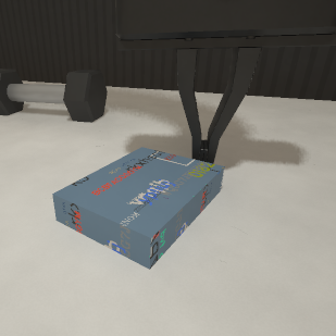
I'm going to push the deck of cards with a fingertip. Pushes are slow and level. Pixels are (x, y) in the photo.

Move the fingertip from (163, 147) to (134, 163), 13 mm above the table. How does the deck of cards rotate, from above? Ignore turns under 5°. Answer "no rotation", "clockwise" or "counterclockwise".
counterclockwise
